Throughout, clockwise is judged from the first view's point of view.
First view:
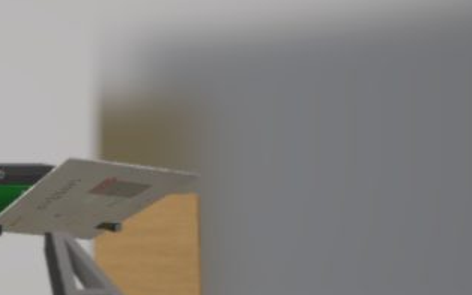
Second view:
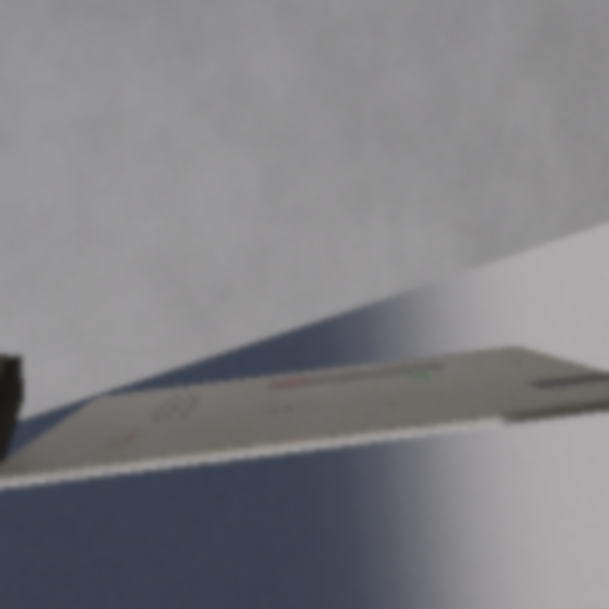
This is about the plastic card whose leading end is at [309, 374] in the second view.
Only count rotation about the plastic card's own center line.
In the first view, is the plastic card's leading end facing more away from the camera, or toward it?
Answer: toward
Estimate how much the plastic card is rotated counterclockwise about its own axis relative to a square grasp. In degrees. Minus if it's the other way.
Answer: -7
